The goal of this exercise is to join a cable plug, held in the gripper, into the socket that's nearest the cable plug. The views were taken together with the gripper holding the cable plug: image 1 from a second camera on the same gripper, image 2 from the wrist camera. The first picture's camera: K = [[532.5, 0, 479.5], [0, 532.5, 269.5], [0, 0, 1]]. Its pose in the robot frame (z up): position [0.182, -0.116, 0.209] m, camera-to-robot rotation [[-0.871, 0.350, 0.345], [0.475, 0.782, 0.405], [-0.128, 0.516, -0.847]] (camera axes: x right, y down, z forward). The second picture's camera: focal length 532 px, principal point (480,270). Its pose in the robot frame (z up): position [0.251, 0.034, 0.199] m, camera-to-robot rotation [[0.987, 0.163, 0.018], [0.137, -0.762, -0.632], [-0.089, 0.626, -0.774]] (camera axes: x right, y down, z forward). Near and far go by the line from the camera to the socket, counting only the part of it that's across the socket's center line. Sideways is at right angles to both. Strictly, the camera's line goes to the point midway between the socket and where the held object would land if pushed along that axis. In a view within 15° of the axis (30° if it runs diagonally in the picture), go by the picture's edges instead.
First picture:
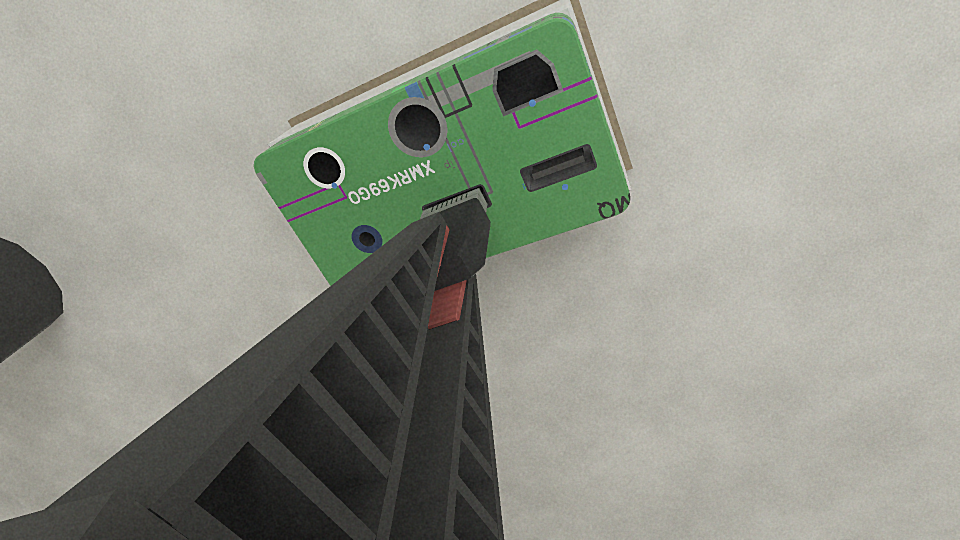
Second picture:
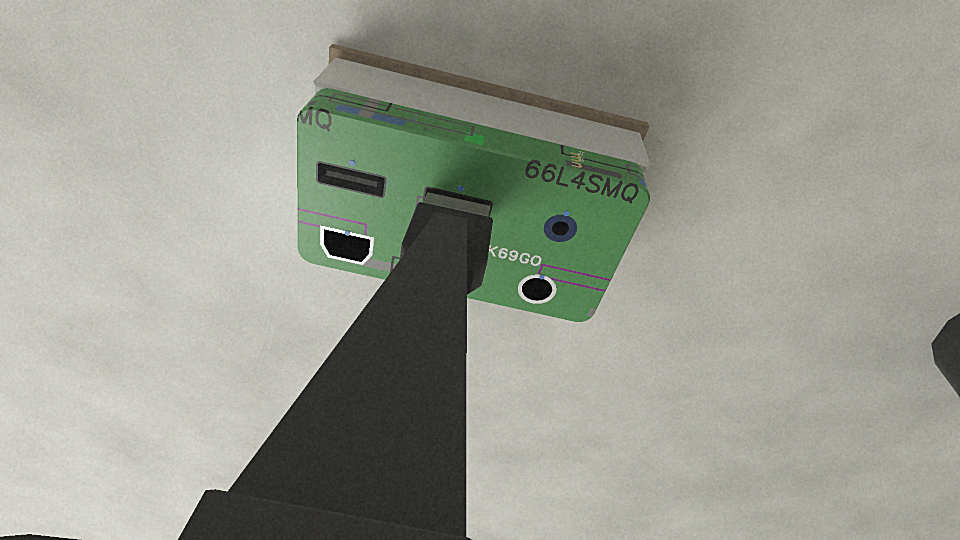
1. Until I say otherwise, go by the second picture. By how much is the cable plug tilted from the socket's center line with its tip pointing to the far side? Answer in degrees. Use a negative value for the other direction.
4
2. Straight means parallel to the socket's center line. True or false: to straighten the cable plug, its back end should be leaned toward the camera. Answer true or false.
false
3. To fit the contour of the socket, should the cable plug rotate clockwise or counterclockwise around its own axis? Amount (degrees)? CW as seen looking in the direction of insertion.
1° clockwise
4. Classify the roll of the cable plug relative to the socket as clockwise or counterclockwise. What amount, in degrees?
1° counterclockwise
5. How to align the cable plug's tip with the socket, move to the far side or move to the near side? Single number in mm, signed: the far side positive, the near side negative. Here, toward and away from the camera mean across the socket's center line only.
-0.2
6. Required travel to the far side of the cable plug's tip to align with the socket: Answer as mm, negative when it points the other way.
-0.2
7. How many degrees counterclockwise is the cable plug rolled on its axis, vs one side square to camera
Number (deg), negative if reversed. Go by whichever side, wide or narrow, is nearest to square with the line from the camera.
3
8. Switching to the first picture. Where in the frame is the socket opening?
(456,206)
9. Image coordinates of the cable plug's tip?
(454,207)
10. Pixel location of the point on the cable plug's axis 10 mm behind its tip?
(450,222)
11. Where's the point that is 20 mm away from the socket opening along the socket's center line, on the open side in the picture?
(445,233)
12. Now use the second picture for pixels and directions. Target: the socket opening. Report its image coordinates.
(457,204)
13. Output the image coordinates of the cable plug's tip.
(457,207)
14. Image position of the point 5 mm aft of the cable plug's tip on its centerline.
(455,214)
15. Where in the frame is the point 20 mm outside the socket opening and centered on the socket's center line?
(449,239)
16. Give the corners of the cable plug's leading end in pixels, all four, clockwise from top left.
(427,191), (490,205), (486,222), (424,209)
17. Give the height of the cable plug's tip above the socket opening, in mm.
1.4
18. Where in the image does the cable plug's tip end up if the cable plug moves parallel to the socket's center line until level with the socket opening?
(457,205)
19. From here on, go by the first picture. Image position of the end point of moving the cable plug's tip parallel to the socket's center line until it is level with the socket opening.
(455,205)
